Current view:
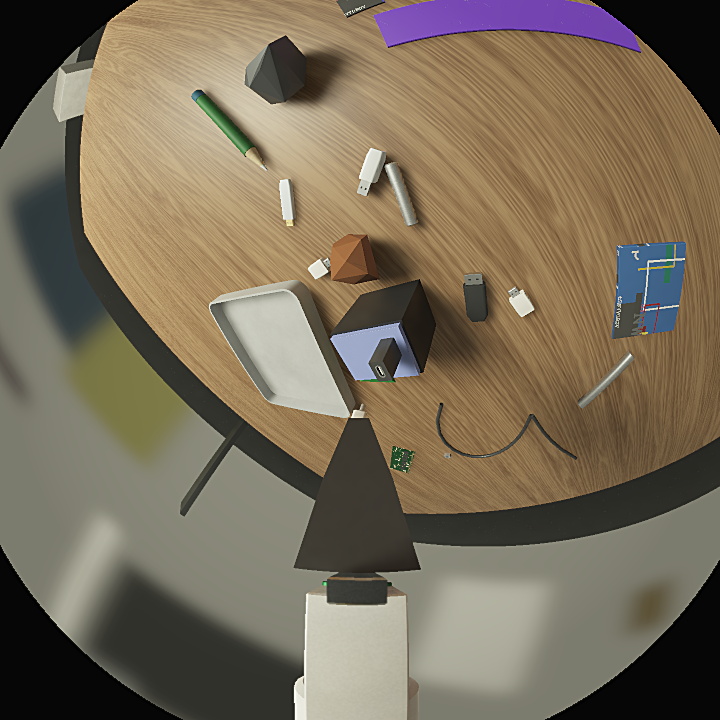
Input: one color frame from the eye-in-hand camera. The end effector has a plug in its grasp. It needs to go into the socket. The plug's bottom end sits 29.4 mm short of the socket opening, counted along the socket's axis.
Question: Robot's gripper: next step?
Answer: Swing the plug's rear end 6 degrees left and 2 degrees farther from the camera, pivoting on its leading end. Turn it 28 degrees counterclockwise, as seen from its rear end. Then slide it straight in.
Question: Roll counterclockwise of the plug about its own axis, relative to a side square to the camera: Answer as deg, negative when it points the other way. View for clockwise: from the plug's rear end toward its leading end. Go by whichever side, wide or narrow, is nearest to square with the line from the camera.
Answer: 9
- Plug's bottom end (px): (363, 407)
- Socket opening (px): (380, 371)
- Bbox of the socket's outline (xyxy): [376, 366, 384, 376]
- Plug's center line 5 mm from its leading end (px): (361, 415)
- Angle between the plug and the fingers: 14 degrees
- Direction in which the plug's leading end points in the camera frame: [0.25, -0.63, 0.74]
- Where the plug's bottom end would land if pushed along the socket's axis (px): (380, 371)
